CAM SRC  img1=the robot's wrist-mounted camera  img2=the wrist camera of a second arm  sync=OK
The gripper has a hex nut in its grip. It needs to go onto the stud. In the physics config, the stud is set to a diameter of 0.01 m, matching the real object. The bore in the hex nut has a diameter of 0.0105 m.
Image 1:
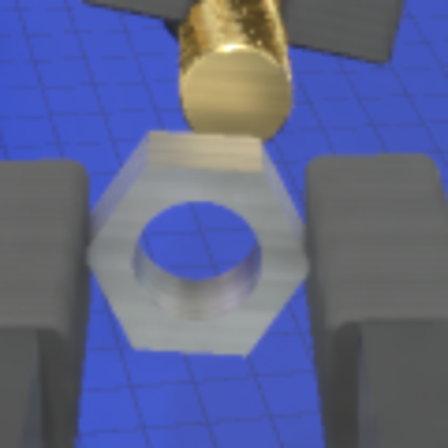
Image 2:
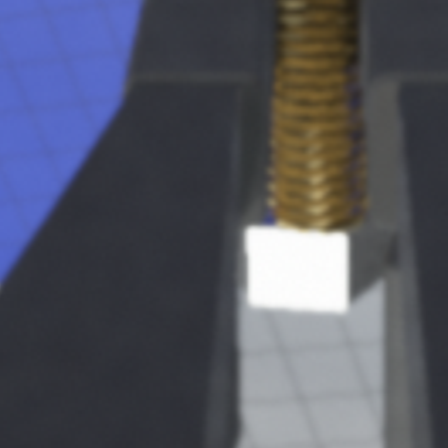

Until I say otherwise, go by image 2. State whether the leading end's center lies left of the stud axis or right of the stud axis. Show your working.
Leading end at [308, 186], stud at [320, 211]
Gap along the axis ≈ 3.5 mm
Pushed straight on, it lands at [308, 155]
Its miss has a component of 11.8 px left
Scale that way ≈ 10.27 px/mm
Offset = 11.8 / 10.27 = 1.1 mm
Answer: Left
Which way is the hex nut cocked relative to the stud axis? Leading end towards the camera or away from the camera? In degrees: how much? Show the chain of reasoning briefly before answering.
Leading end at [308, 186]
10 mm back along its center line: [309, 272]
If it were straight, that would be at [309, 272]
The difference has a component of 0.0 px towards the camera
At about 5.64 px/mm, that's 0.0 / 5.64 = 0.0 mm
Its tail end leans asin(0.0 / 10) = 0° that way
Answer: 0°
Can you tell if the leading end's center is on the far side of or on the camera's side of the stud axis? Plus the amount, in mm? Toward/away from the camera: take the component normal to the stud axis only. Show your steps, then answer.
Image 2: leading end at [308, 186], stud at [320, 211]
Image 1: leading end at [197, 222], stud at [236, 99]
Let g be the gap along the axis, d the offset away from image 2's camera, and s the offset to the right in image 2
s ≈ -1.1 mm
In image 2 it looks -2.5 mm out along the axis: 0.85 g - 0.53 d = -2.5
In image 1 it looks 10.1 mm out along the axis: 0.32 g + 0.91 d + 0.27 s = 10.1
Solving: g = 3.4 mm, d = 10.2 mm
Answer: Far side, 10.2 mm
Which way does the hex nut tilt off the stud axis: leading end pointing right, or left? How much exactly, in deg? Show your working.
Leading end at [308, 186]
10 mm back along its center line: [309, 272]
If it were straight, that would be at [309, 272]
The difference has a component of 0.0 px left
At about 9.81 px/mm, that's 0.0 / 9.81 = 0.0 mm
Its tail end leans asin(0.0 / 10) = 0° that way
Answer: 0°
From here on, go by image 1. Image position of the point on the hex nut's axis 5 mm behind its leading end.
[197, 244]
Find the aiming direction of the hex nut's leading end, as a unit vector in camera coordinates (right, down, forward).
[-0.03, -0.26, 0.96]
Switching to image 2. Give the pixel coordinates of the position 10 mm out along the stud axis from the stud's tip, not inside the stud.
[321, 301]
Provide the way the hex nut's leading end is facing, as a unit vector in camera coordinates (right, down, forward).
[-0.01, -0.94, -0.34]
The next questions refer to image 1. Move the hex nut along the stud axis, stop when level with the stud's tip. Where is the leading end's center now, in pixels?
[196, 206]
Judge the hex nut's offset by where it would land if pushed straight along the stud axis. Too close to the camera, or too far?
Too far.
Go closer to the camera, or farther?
Closer.
